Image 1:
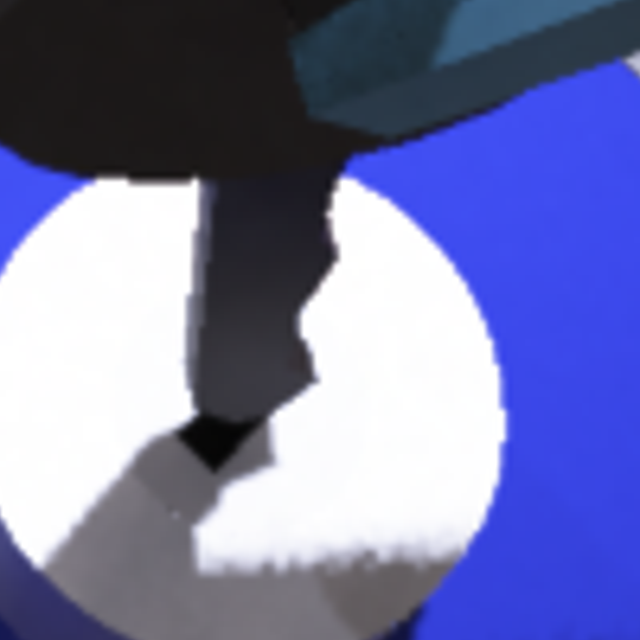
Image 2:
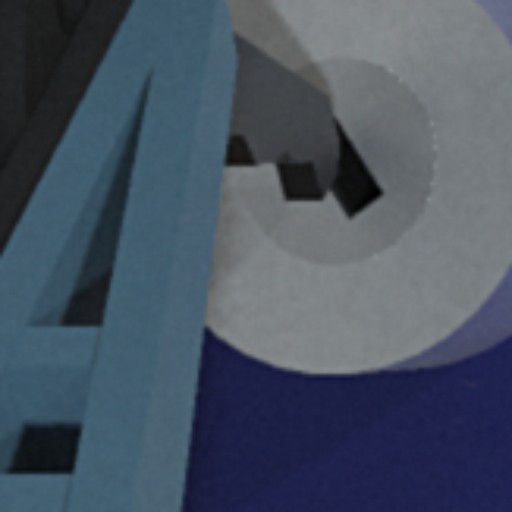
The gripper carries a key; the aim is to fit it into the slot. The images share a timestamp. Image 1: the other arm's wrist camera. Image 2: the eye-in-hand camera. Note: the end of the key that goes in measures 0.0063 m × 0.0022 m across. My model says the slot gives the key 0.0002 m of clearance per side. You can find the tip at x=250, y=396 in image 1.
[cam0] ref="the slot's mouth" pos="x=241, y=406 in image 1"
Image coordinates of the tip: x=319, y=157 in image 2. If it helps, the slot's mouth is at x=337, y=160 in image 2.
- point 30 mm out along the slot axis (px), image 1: x=374, y=229
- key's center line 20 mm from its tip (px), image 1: x=273, y=223
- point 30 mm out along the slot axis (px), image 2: x=100, y=137
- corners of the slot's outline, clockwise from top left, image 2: x=290, y=127, x=326, y=101, x=385, y=194, x=349, y=220
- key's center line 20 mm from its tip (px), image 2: x=226, y=102
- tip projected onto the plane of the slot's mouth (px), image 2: x=335, y=159
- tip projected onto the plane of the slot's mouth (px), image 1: x=240, y=409

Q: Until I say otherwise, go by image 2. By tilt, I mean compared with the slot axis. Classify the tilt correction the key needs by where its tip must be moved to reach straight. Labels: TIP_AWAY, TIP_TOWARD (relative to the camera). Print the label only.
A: TIP_TOWARD

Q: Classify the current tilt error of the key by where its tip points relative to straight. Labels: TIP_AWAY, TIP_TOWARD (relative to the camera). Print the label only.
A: TIP_AWAY

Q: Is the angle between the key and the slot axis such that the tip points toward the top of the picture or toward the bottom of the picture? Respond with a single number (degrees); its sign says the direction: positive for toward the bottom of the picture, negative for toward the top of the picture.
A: 6.8

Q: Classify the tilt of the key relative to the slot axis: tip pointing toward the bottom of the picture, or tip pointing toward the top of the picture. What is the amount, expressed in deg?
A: 6.8° down

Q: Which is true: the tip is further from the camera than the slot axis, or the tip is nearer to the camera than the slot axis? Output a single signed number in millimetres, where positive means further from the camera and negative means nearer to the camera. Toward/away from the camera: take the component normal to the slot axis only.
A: 0.1

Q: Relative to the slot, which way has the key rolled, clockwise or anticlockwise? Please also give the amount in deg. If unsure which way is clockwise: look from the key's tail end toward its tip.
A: 34.7° clockwise

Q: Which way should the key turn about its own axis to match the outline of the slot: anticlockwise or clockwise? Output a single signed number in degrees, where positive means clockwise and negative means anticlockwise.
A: -34.7

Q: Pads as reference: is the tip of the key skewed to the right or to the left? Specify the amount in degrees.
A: 0.0°
